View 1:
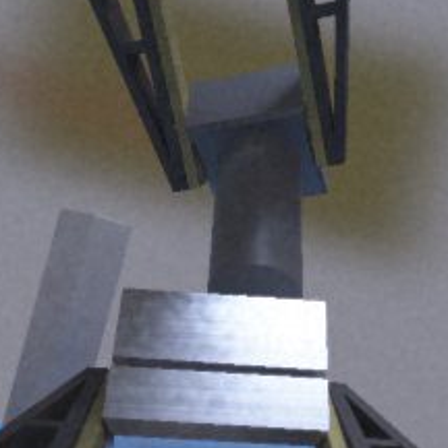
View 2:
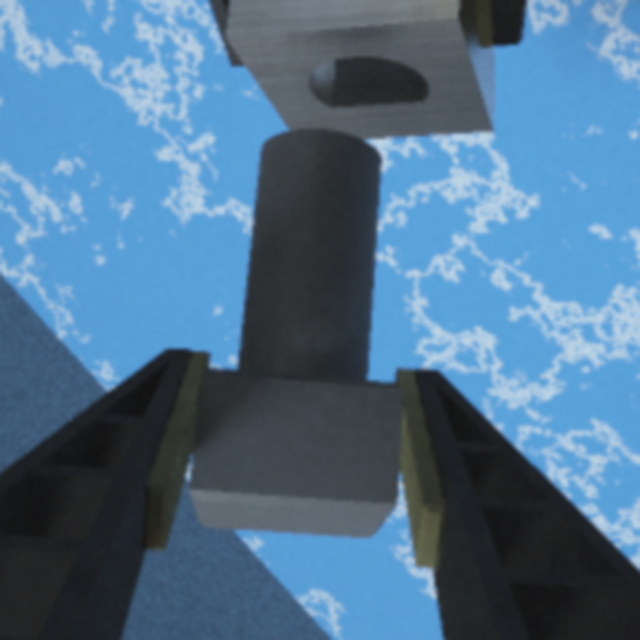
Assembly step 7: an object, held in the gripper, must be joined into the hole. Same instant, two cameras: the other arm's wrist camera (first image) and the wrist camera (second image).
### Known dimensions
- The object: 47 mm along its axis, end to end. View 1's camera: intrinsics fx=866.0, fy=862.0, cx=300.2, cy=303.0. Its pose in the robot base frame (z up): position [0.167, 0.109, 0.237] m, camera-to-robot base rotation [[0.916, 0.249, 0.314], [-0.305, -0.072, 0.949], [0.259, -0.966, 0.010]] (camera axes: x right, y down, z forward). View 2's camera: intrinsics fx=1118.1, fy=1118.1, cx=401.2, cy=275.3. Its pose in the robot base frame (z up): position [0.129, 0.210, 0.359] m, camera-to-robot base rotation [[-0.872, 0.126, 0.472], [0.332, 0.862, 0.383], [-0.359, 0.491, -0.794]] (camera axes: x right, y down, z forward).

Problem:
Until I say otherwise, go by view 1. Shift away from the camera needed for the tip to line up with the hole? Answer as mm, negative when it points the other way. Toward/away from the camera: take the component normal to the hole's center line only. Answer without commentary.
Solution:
+1.8

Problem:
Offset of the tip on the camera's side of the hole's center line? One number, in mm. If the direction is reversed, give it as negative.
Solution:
+1.8

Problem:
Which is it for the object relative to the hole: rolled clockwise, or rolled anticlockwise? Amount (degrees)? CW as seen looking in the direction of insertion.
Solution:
20° clockwise

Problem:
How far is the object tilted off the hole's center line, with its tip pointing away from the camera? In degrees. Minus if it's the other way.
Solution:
+1
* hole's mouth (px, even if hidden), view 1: (219, 354)
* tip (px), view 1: (254, 295)
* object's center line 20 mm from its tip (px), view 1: (257, 211)
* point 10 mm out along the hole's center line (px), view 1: (222, 306)
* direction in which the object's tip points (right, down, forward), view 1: [0.01, 0.78, -0.62]
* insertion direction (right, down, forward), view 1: [0.01, 0.77, -0.64]
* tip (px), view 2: (321, 157)
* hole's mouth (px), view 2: (369, 88)
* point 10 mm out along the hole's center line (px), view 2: (364, 154)
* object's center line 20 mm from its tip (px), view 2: (309, 300)
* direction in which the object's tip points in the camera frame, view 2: [0.05, -0.93, 0.36]
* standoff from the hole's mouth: 11.1 mm
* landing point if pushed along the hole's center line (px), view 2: (327, 83)
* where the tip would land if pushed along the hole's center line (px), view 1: (253, 348)

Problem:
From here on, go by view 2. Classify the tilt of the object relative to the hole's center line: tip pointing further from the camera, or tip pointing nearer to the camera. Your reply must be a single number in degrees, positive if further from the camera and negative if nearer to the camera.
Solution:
+1
